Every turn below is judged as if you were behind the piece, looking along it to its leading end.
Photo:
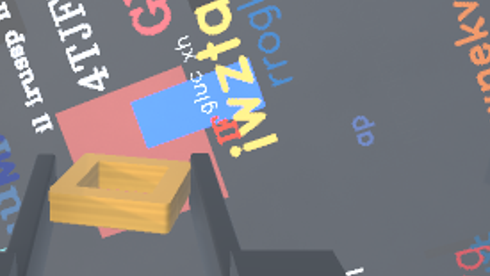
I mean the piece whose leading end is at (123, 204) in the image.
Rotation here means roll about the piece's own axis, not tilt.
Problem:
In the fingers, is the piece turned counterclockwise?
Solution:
no
